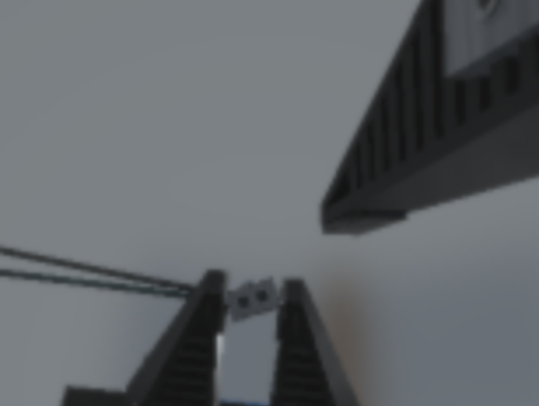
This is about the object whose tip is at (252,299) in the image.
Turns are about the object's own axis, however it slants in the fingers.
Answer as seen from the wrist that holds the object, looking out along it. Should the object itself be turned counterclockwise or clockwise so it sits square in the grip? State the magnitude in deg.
counterclockwise, 24°

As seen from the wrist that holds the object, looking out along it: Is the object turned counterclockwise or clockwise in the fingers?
clockwise

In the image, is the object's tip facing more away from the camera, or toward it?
toward

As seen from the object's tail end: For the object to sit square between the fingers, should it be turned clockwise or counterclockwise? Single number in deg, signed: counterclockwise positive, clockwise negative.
24
